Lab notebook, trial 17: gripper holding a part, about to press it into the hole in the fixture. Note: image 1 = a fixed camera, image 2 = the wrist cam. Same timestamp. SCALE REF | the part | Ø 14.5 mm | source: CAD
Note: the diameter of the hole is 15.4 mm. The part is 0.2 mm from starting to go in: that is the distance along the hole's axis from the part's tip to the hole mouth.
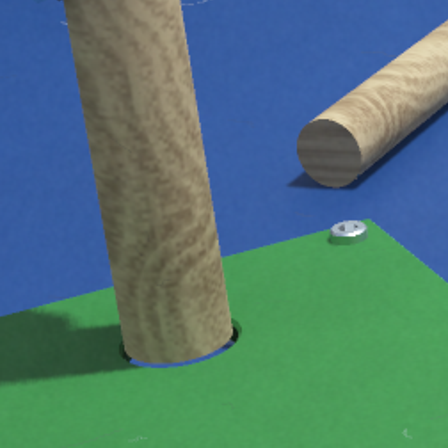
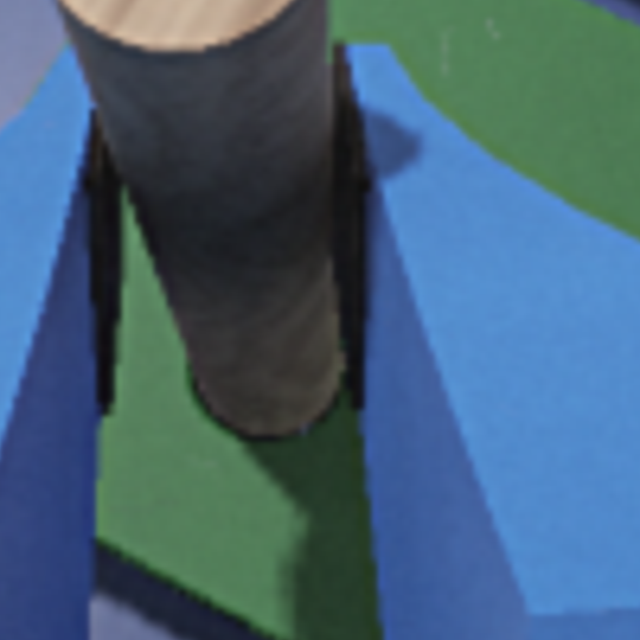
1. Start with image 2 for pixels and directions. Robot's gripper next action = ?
It's lined up and straight, so guide it straight in.
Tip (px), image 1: (178, 338)
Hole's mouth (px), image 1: (180, 339)
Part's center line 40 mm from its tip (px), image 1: (130, 52)
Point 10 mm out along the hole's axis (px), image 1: (168, 269)
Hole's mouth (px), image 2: (266, 365)
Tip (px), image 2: (268, 366)
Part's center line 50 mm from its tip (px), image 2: (236, 209)
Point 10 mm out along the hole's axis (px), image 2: (261, 341)
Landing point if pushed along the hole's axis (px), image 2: (268, 366)
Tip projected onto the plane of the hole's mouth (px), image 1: (178, 339)

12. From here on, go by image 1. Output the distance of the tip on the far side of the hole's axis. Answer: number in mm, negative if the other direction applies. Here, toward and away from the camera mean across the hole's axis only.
-0.1
